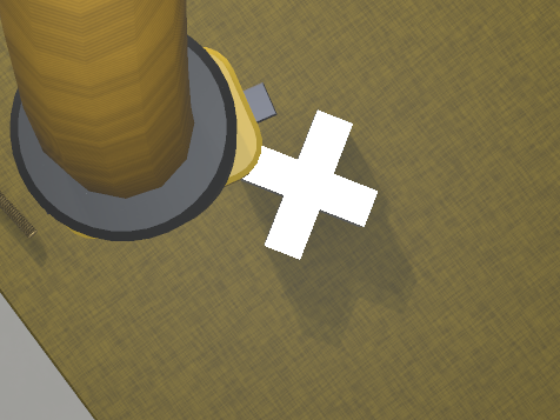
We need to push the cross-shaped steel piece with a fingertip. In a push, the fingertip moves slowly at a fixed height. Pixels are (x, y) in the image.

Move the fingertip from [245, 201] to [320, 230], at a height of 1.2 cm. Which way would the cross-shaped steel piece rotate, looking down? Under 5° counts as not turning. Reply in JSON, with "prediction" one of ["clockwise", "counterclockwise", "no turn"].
{"prediction": "counterclockwise"}
